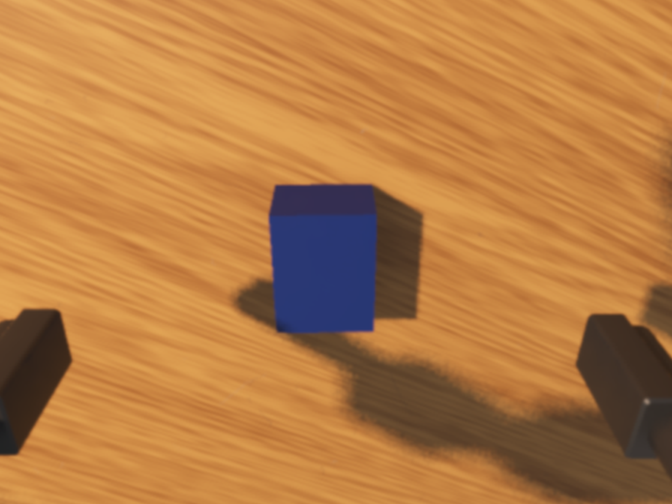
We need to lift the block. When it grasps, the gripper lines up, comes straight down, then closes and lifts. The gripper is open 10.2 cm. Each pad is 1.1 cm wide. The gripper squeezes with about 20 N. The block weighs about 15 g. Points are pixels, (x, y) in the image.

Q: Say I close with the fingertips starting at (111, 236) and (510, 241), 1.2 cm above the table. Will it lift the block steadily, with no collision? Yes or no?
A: Yes
